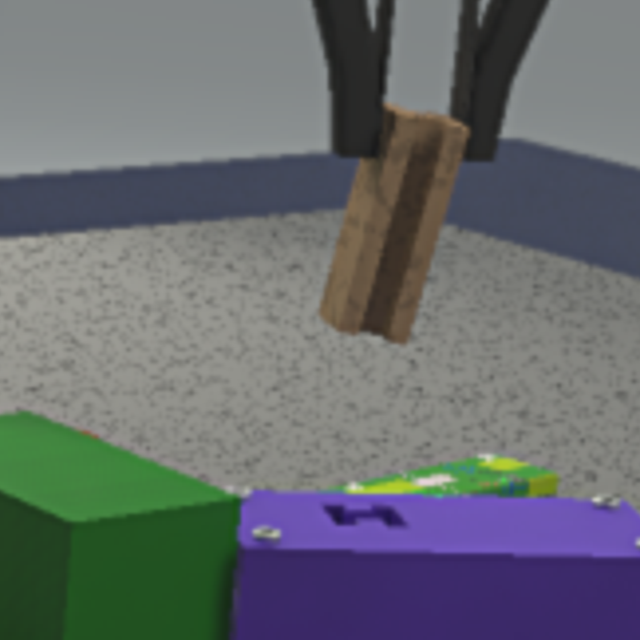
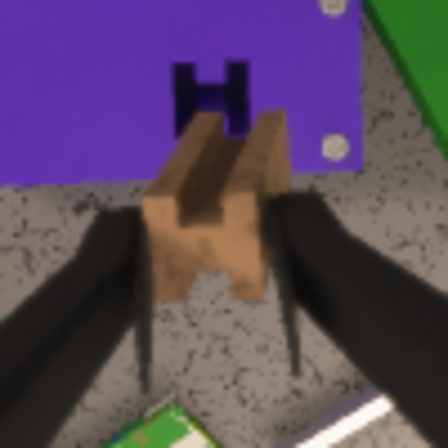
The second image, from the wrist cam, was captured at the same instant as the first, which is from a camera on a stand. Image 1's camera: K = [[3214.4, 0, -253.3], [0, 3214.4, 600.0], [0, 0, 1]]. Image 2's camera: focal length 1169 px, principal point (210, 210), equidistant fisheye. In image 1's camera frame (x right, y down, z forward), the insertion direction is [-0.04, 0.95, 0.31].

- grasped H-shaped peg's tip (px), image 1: (361, 330)
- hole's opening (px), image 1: (365, 515)
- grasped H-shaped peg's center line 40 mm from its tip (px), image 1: (417, 133)
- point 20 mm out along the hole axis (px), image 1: (375, 419)
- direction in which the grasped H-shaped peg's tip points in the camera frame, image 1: [-0.21, 0.93, 0.30]
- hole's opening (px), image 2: (211, 99)
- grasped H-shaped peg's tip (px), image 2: (245, 153)
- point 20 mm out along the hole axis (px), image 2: (214, 125)
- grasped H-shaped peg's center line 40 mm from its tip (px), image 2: (208, 238)
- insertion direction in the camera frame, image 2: [-0.02, -0.32, 0.95]
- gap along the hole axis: 38 mm
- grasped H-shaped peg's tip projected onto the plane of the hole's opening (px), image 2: (235, 99)
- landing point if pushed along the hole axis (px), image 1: (342, 514)
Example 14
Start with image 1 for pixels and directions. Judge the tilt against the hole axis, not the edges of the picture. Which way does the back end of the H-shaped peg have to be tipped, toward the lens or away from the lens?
Toward the lens
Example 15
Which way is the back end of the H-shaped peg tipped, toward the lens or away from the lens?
Away from the lens
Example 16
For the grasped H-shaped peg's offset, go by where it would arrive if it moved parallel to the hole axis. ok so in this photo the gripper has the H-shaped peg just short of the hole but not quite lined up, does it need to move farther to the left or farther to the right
farther to the right
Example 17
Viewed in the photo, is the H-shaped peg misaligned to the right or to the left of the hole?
Left
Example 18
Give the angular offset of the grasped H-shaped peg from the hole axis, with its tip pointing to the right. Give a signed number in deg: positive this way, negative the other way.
-10
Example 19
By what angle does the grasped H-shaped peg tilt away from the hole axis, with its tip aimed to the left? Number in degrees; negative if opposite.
10
